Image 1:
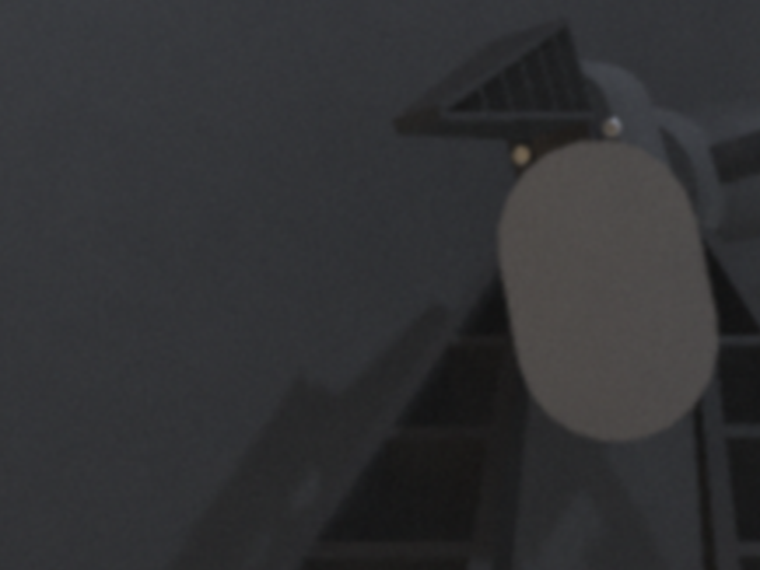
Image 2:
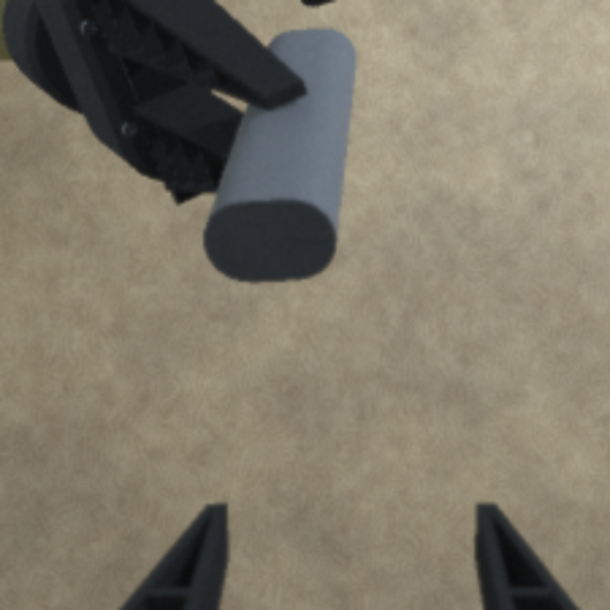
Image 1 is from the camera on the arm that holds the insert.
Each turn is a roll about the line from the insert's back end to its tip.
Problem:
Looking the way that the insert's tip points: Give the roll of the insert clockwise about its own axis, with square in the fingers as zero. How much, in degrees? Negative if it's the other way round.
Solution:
-11.6
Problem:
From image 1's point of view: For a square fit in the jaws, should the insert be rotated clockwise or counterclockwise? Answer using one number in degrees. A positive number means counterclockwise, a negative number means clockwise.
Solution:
-11.6
